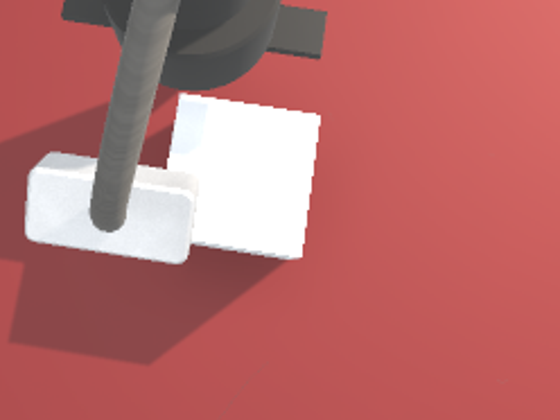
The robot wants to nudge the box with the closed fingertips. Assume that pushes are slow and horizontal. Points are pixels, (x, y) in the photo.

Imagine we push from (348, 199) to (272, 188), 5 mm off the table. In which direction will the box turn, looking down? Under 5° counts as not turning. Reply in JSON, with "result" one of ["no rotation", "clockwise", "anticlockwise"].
{"result": "no rotation"}
